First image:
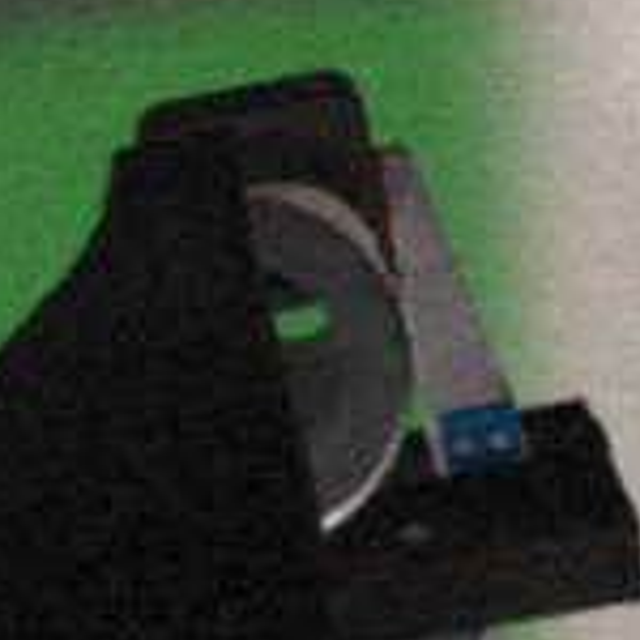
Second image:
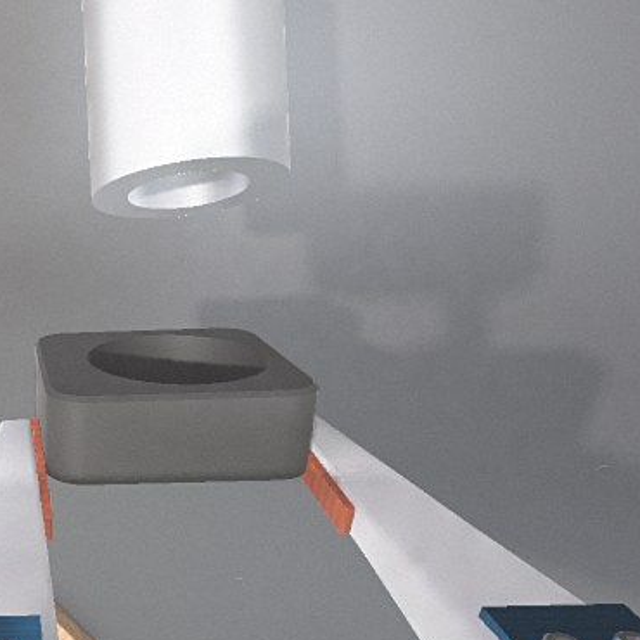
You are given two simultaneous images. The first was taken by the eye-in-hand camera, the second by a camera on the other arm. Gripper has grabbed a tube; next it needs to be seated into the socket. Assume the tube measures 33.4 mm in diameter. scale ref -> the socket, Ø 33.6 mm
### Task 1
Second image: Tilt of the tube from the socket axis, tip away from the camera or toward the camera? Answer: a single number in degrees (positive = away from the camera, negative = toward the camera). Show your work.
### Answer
If it were straight, the tube would be seen about 85° from end-on
It's seen about 106° from end-on
Its rear end leans 106 - 85 = 21° away from the camera, so its tip points toward the camera
=> -21

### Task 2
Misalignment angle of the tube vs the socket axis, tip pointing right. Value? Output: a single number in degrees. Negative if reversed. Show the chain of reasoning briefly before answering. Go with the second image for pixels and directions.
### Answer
Tip at (187, 191)
20 mm back along its center line: (182, 75)
If it were straight, that would be at (196, 63)
The difference has a component of 13.4 px left
At about 6.12 px/mm, that's 13.4 / 6.12 = 2.2 mm
Its rear end leans asin(2.2 / 20) = 6° that way, so its tip points right
=> 6
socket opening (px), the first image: (278, 212)
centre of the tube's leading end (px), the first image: (286, 279)
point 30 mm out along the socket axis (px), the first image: (286, 278)
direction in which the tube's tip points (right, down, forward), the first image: [0.10, 0.00, 1.00]
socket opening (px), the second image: (176, 357)
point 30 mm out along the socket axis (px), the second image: (187, 191)
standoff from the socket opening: 30.1 mm
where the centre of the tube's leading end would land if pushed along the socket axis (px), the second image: (176, 357)
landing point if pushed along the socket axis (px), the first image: (278, 213)
